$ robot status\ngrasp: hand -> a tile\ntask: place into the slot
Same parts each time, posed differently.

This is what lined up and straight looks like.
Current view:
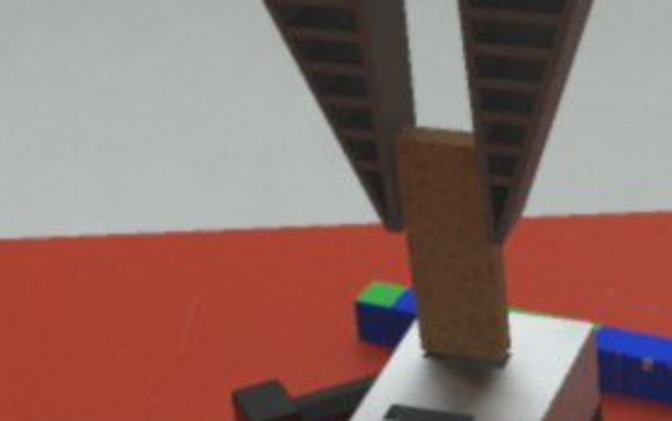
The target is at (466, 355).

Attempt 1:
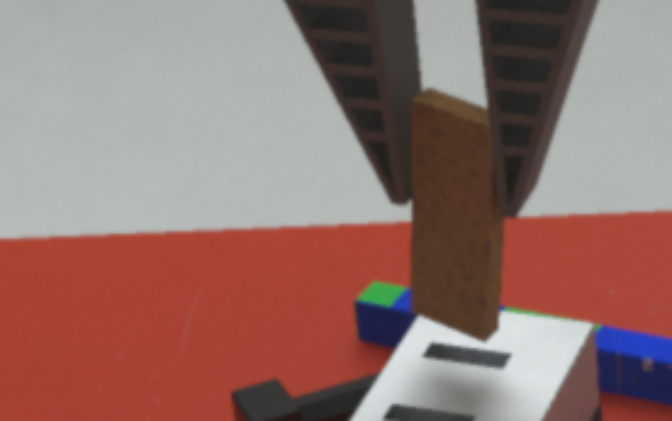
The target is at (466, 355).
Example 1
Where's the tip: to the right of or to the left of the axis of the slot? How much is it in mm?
2.2 mm left
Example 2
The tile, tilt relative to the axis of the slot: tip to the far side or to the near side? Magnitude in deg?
3 degrees to the far side
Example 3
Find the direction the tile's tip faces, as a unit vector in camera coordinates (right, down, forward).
[-0.02, 0.67, 0.74]
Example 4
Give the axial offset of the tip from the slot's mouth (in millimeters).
11.7

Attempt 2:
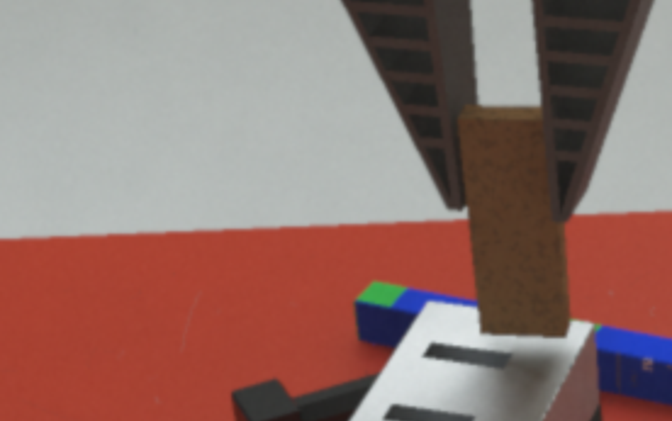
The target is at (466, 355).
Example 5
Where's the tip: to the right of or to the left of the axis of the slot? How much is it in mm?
15.9 mm right
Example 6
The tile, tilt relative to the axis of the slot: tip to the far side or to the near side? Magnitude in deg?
1 degree to the near side
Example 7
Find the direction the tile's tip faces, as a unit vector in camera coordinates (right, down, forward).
[0.10, 0.71, 0.69]
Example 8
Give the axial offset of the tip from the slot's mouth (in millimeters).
4.8

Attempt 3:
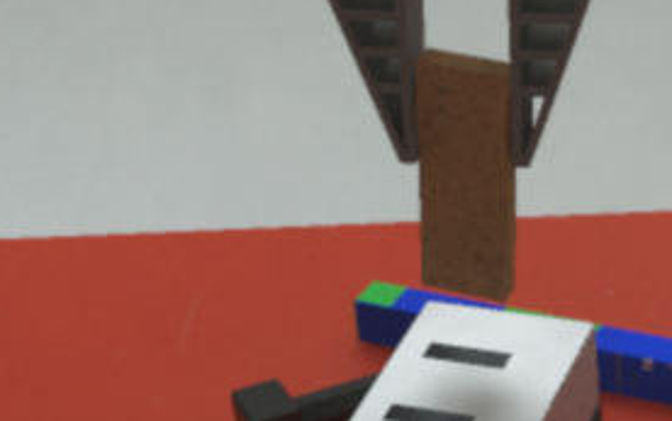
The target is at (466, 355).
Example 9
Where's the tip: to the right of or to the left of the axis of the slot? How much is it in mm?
2.3 mm right
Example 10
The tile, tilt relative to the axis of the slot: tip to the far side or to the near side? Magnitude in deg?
1 degree to the far side
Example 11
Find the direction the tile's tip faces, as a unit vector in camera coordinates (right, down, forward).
[0.01, 0.70, 0.71]
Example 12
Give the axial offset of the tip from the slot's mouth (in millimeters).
20.5

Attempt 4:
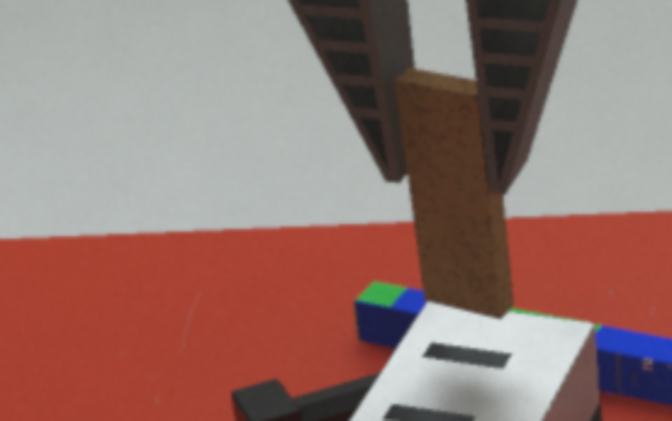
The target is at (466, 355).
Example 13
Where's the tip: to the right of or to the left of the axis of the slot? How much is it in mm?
2.0 mm right
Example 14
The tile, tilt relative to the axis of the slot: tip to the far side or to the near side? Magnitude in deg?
0 degrees
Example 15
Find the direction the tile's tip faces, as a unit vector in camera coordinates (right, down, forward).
[0.11, 0.70, 0.70]
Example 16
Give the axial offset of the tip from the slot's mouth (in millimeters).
16.0

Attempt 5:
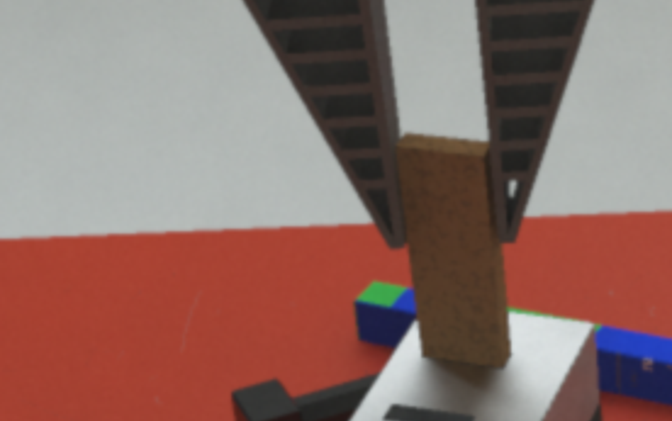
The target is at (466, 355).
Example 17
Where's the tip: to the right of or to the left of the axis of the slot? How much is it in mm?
0.0 mm
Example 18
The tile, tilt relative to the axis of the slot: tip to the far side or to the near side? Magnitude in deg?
0 degrees
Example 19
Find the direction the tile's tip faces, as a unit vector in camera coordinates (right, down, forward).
[0.09, 0.70, 0.71]
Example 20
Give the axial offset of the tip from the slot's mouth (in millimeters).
0.2

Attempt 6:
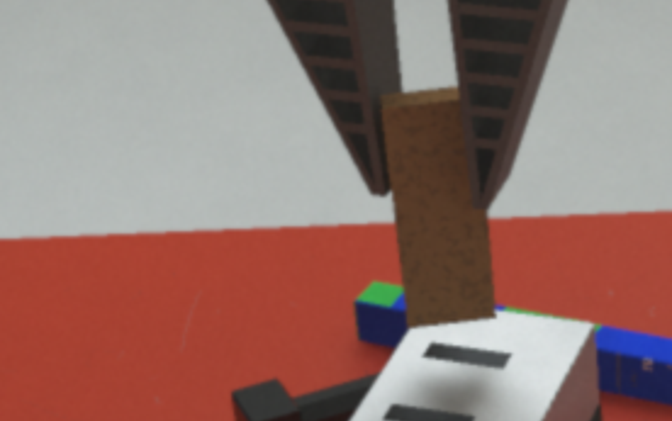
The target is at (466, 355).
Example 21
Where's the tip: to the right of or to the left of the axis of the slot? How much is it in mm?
2.9 mm left
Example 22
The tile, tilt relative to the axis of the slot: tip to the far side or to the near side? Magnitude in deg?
0 degrees
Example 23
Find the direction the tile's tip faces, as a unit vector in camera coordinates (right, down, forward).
[0.08, 0.71, 0.70]
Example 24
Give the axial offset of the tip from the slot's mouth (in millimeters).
13.0
